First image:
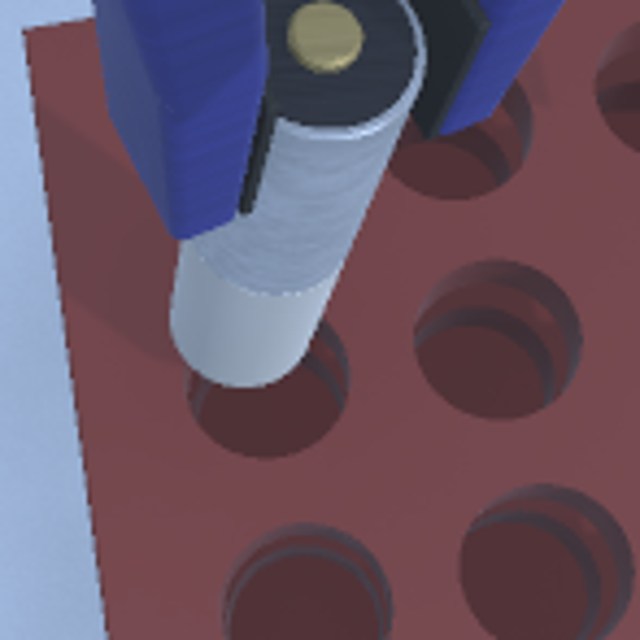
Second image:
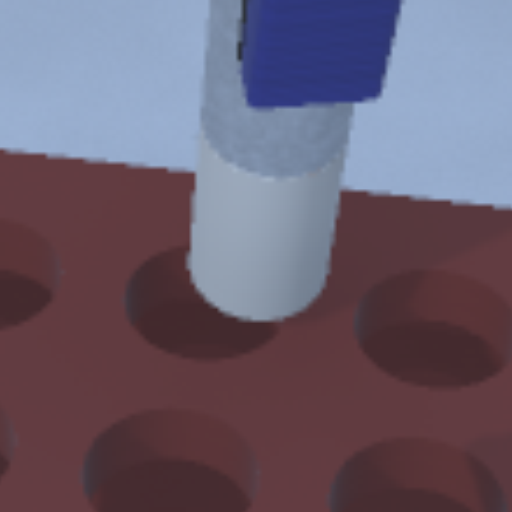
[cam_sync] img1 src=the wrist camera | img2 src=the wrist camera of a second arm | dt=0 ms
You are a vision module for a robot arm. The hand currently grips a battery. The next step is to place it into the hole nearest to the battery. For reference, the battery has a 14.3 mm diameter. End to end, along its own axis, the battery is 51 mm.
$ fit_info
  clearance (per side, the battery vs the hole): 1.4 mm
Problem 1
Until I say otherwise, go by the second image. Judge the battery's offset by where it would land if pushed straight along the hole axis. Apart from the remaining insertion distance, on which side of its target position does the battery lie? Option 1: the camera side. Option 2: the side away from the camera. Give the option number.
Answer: 2
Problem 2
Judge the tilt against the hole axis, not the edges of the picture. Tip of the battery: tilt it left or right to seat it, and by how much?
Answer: Right by 2°
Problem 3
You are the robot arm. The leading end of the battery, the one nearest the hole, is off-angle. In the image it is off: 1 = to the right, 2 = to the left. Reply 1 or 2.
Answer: 2
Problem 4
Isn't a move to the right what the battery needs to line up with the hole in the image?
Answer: No
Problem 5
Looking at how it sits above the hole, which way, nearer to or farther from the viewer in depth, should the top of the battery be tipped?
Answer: Away from the viewer
